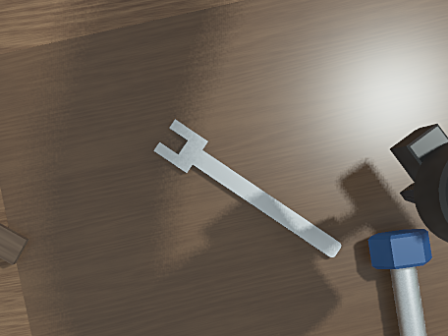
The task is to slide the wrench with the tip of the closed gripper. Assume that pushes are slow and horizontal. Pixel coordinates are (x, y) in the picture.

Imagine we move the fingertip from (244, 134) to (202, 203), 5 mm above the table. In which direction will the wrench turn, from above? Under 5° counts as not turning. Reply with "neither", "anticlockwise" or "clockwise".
anticlockwise
